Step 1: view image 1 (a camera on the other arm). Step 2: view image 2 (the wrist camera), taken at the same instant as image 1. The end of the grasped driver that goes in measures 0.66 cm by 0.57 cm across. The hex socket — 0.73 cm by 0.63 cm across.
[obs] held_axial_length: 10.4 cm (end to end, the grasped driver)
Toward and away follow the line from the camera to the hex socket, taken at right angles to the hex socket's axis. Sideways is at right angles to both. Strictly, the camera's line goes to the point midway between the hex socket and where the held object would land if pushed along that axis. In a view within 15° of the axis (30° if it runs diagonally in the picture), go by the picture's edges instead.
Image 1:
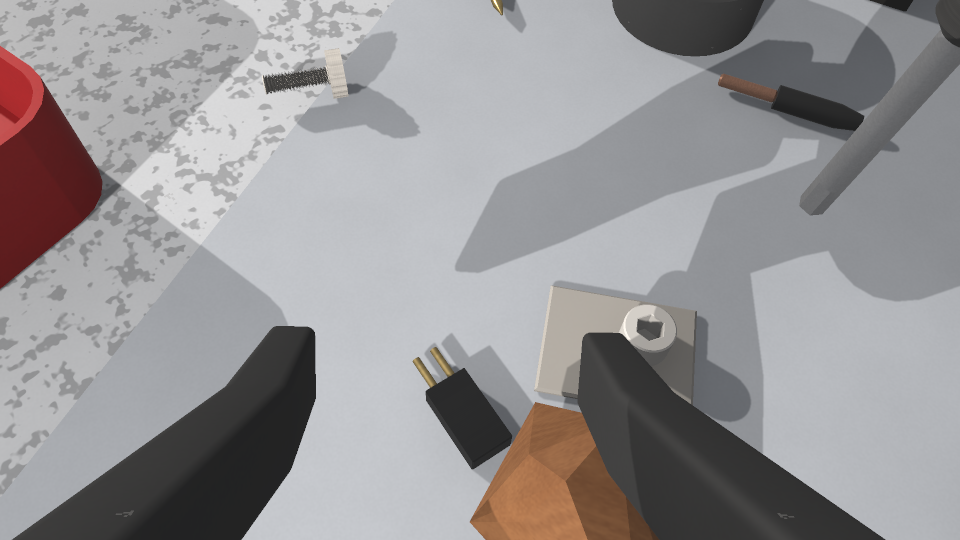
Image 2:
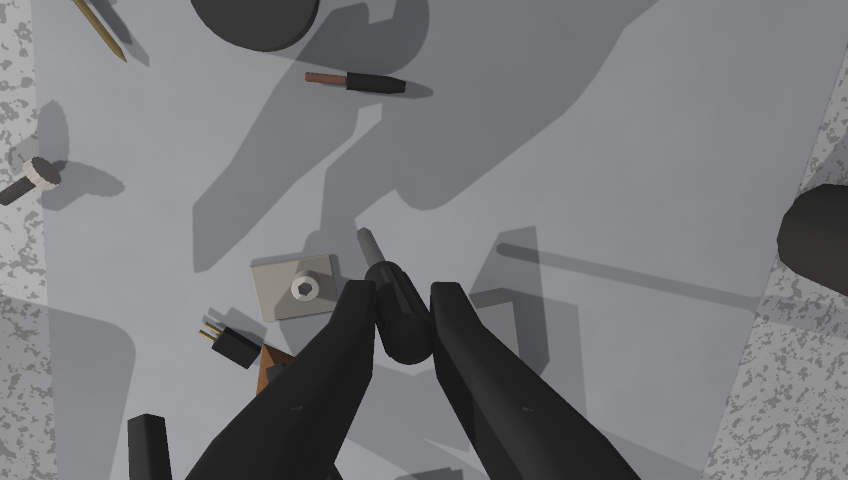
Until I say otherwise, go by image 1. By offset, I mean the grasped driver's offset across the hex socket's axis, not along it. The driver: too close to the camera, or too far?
Too far
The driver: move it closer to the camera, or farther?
Closer
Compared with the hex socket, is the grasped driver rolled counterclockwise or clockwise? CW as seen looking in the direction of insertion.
clockwise
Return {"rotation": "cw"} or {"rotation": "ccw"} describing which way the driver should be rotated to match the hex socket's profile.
{"rotation": "ccw"}
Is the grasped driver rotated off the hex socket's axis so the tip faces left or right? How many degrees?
left, 5°
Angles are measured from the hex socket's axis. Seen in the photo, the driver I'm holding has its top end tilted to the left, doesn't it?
No
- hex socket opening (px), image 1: (650, 327)
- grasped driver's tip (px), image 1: (810, 206)
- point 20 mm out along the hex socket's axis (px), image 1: (670, 286)
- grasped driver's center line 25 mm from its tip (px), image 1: (869, 138)
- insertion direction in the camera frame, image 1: [-0.03, 0.51, 0.86]
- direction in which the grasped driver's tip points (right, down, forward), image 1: [-0.13, 0.49, 0.86]
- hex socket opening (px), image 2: (305, 289)
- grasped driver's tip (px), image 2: (363, 234)
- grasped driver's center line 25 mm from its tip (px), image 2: (371, 251)
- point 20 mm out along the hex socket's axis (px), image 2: (301, 306)
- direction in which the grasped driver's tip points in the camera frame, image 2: [-0.23, -0.28, 0.93]
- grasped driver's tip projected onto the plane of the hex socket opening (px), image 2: (362, 221)
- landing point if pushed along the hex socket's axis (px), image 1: (779, 251)
